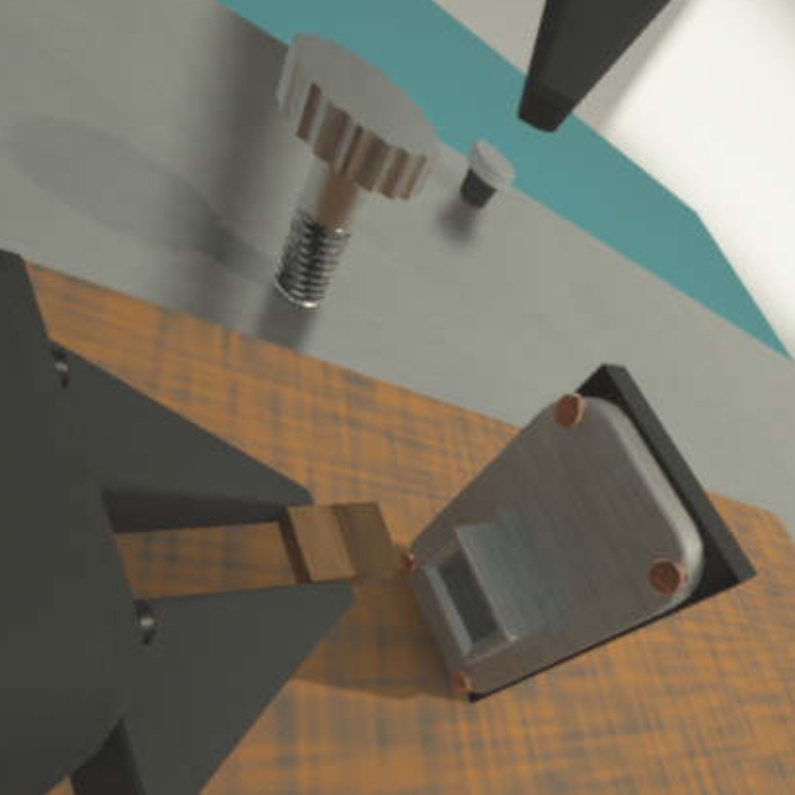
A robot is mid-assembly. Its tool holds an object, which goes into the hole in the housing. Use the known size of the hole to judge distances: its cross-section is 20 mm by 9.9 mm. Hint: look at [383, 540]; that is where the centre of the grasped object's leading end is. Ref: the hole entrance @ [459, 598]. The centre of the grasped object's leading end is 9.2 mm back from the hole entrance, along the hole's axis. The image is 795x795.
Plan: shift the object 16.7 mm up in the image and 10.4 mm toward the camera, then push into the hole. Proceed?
No. That move goes the wrong way. Tilt the object's back end 3° down in the image, pivoting on its leading end. Shift the object 16.7 mm down in the image and 10.4 mm toward the camera. Then push it straight in.
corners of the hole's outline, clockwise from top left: [430, 569], [452, 549], [492, 631], [466, 646]
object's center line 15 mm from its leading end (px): [323, 547]
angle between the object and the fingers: 15°
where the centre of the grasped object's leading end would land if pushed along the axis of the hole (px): [415, 534]
